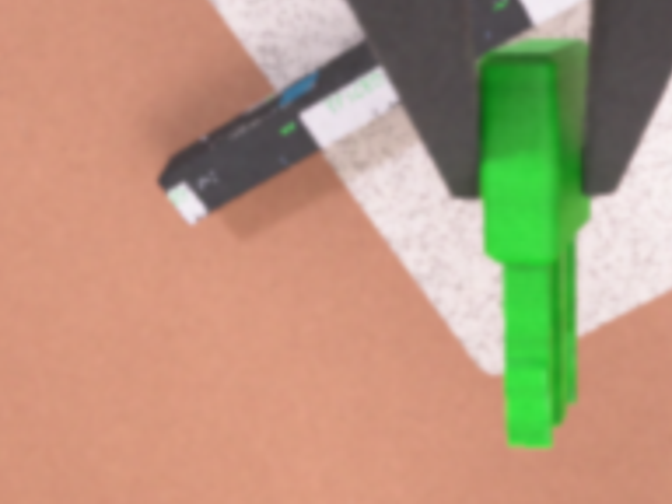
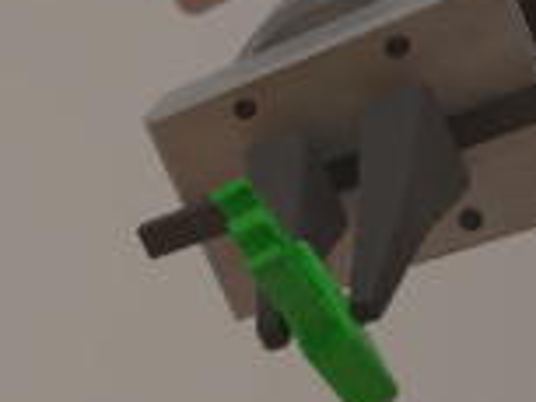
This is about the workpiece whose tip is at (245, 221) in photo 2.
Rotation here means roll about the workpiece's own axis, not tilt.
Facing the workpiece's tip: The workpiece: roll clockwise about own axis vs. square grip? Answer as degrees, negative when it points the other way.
-13.2
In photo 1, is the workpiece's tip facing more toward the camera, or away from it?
Away
